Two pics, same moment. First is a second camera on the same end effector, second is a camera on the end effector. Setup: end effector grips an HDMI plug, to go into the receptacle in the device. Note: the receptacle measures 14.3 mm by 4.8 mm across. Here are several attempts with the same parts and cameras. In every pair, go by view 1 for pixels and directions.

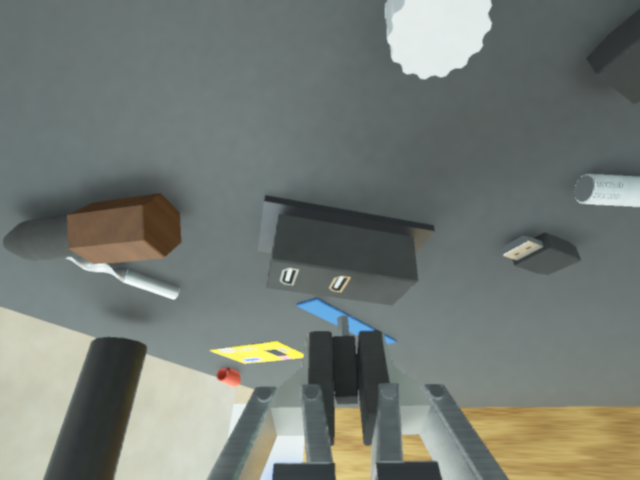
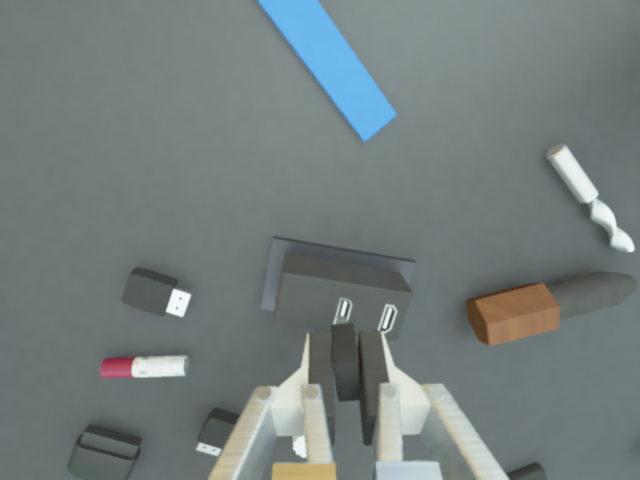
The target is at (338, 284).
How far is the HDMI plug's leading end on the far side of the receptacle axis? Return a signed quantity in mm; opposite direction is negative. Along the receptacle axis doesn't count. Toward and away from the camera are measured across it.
2
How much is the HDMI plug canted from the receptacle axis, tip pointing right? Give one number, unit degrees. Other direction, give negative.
-4
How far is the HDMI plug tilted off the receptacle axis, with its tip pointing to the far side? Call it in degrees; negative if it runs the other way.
0
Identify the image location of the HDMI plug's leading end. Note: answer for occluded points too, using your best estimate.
(343, 321)
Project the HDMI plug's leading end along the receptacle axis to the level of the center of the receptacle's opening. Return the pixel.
(343, 286)

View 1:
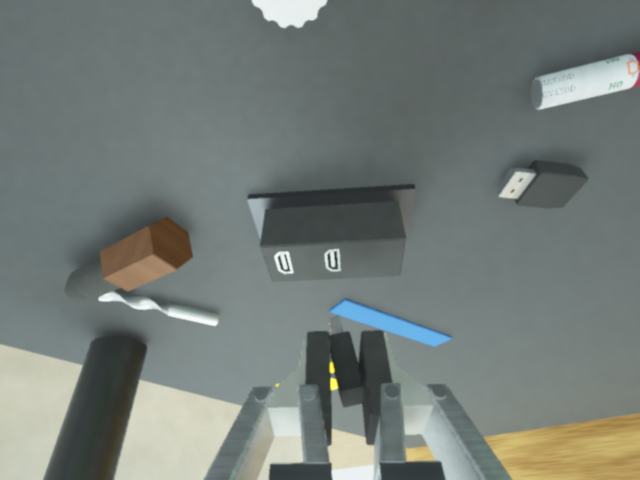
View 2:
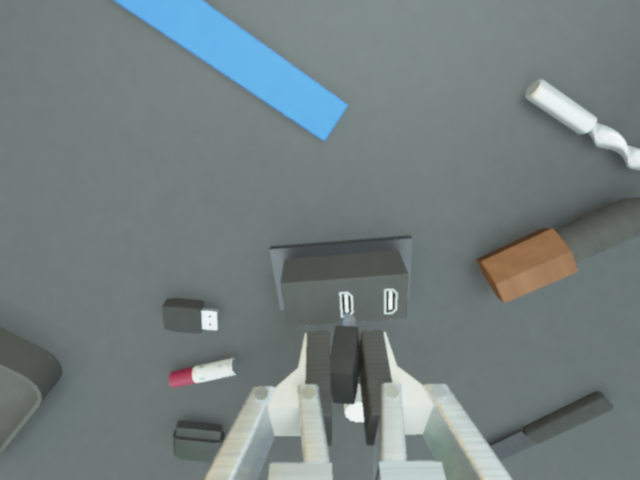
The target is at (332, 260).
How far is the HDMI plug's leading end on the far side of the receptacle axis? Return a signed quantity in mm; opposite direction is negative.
10
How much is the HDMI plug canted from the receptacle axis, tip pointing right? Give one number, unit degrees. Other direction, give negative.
-10
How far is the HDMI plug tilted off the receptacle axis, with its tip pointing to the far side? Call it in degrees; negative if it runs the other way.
3
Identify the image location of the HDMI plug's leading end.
(335, 324)
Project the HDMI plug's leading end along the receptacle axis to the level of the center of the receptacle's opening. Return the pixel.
(333, 273)

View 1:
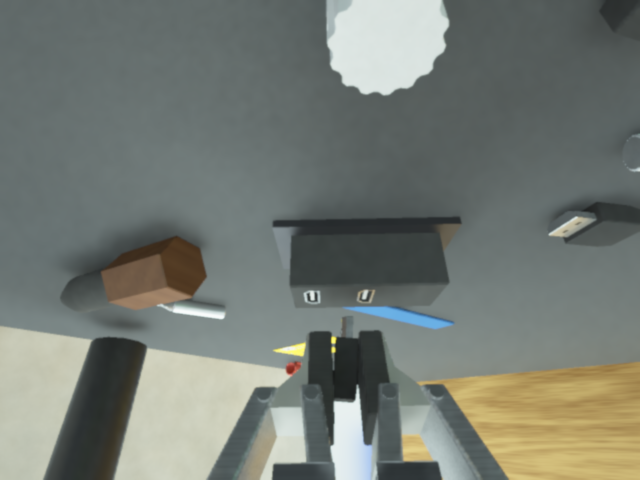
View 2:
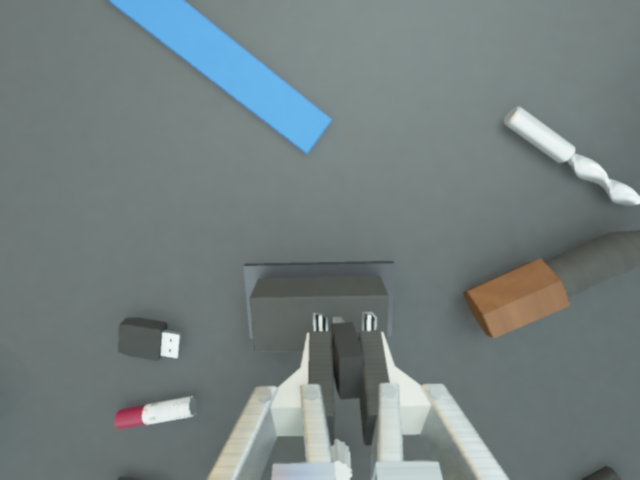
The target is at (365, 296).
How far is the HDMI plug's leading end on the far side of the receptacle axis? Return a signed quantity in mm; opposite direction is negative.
3
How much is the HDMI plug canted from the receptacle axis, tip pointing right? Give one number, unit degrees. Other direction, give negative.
5
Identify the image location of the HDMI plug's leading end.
(346, 320)
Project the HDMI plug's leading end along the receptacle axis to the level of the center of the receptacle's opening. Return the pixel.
(345, 299)

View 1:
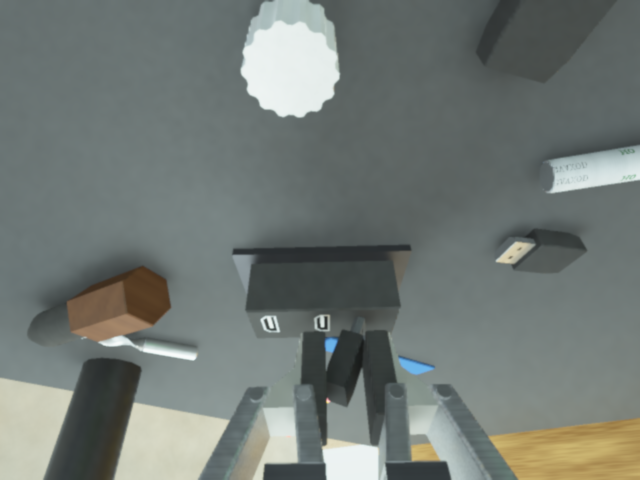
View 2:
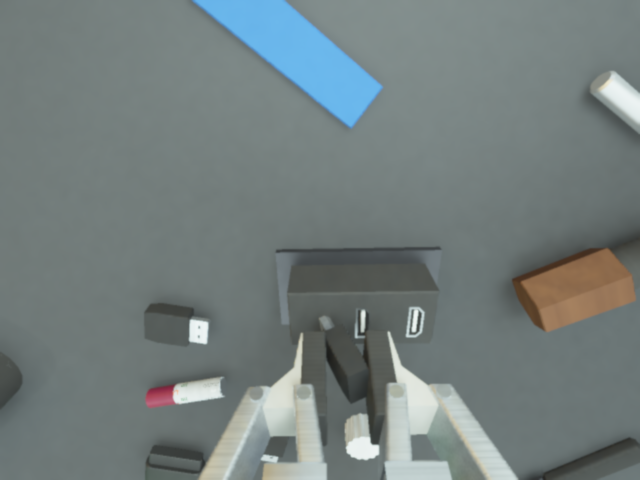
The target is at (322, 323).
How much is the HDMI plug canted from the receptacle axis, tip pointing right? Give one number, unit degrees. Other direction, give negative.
22
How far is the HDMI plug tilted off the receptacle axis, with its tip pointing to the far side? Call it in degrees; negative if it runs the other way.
8
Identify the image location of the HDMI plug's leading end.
(360, 325)
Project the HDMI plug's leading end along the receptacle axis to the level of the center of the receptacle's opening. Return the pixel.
(360, 322)

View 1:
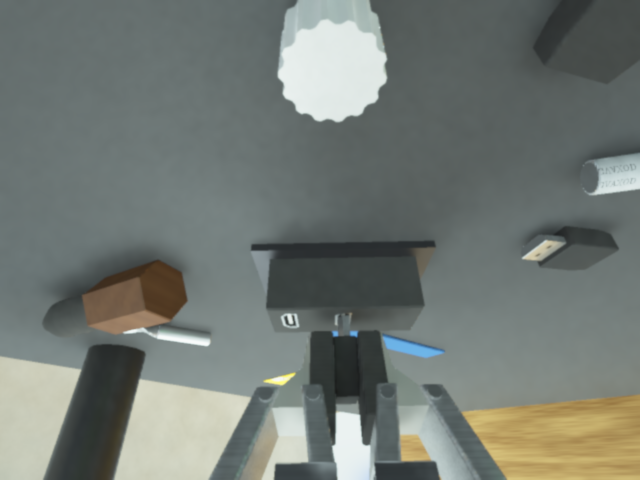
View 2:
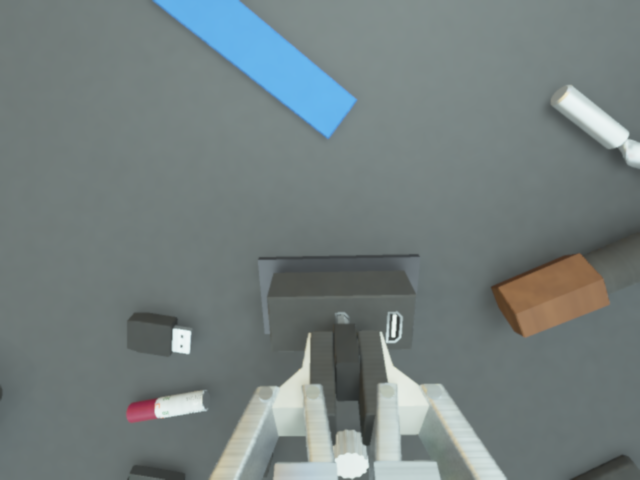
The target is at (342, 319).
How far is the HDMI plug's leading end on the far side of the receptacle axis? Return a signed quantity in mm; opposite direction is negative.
0
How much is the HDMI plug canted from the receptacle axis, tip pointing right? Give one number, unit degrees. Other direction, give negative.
0
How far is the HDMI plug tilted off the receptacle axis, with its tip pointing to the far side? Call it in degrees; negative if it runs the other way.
0
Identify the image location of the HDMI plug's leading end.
(342, 321)
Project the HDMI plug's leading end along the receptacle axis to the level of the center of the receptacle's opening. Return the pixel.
(342, 319)

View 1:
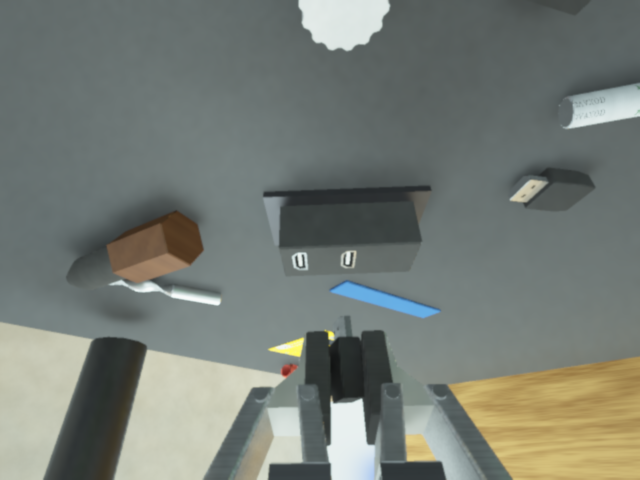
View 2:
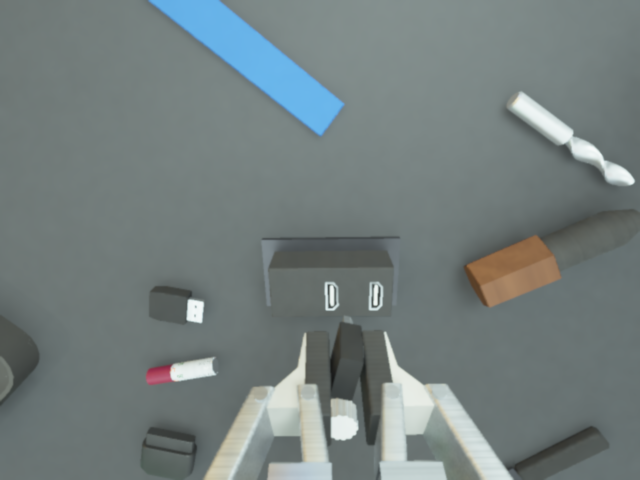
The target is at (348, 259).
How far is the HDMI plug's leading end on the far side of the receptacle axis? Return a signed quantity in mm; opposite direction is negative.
-1
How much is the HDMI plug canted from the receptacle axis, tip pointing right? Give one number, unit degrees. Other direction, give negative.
-2
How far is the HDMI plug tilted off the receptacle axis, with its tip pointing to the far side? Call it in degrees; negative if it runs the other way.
-2
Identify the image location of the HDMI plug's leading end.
(340, 320)
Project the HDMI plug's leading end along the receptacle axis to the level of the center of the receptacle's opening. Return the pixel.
(336, 260)
